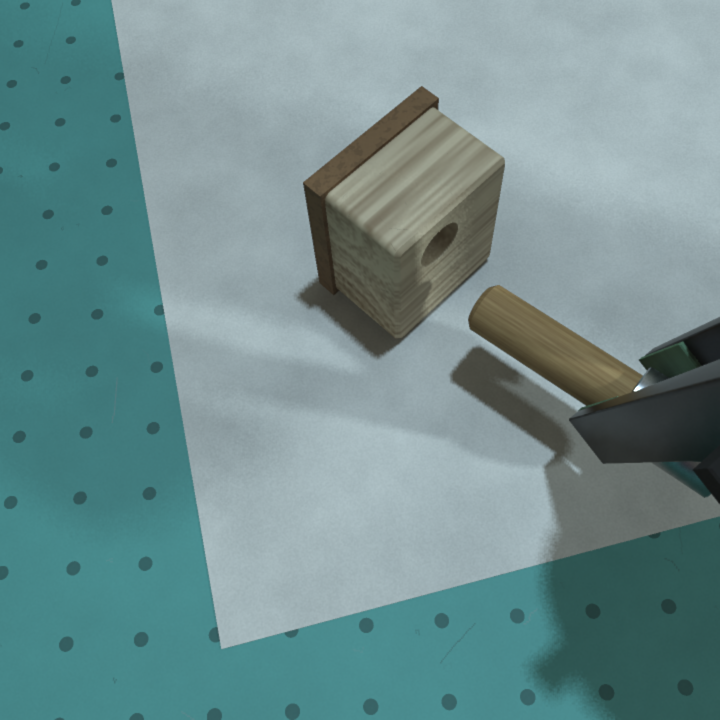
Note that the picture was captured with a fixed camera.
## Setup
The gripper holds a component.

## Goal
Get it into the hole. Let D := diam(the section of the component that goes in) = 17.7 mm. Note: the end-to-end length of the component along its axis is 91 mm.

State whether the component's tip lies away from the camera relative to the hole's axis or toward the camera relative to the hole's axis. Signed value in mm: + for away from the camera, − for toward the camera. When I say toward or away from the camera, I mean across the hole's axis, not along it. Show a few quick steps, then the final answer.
Tip at (480, 304), hole at (439, 245)
Gap along the axis ≈ 21.6 mm
Pushed straight in, it lands at (432, 266)
Its miss has a component of 7.8 px away from the camera
Scale that way ≈ 1.01 px/mm
Offset = 7.8 / 1.01 = 7.7 mm
Answer: +7.7
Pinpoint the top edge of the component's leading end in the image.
(491, 287)
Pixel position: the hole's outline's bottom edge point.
(422, 266)
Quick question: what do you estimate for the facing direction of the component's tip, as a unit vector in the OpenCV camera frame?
[-0.78, -0.54, 0.31]
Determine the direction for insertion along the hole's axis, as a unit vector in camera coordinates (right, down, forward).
[-0.71, -0.62, 0.34]
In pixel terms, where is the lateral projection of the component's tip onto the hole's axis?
(488, 283)
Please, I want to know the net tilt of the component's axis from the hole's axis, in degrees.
6
